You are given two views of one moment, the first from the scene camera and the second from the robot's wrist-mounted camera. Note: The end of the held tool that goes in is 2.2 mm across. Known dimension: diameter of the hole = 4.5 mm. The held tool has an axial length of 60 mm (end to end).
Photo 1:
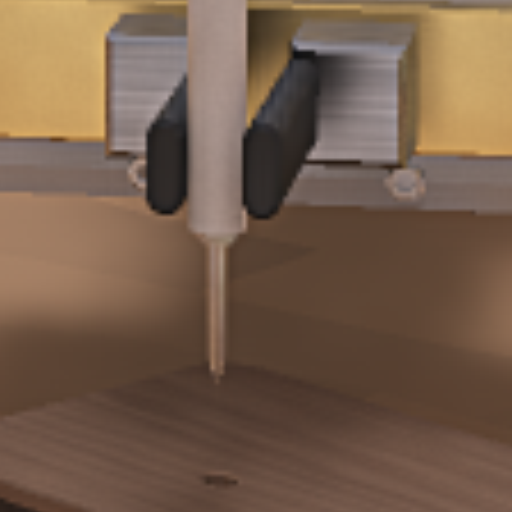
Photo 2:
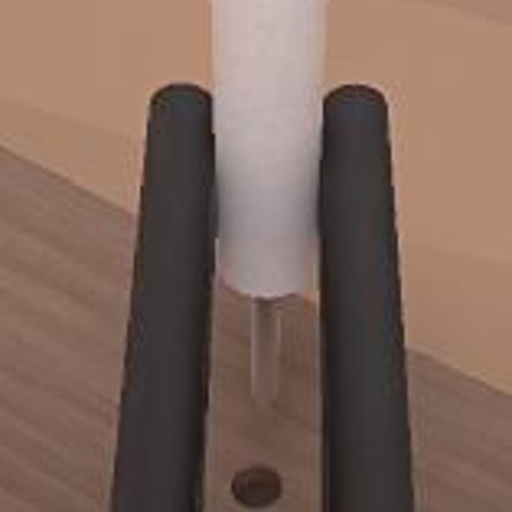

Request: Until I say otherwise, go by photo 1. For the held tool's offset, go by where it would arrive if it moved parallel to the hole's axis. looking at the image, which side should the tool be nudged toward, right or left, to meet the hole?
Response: right

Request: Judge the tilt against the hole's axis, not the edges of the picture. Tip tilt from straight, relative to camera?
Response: 2° toward the camera.

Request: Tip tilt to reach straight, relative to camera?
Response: 2° away from the camera.

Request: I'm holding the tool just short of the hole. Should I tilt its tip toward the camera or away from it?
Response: Away from the camera.

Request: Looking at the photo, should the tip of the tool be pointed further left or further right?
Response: It should be pointed further left.

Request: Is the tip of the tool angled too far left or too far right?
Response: Too far right

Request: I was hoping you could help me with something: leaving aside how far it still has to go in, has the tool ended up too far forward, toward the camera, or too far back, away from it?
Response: back

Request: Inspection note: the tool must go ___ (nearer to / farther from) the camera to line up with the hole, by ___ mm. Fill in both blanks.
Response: Nearer to, 0.9 mm
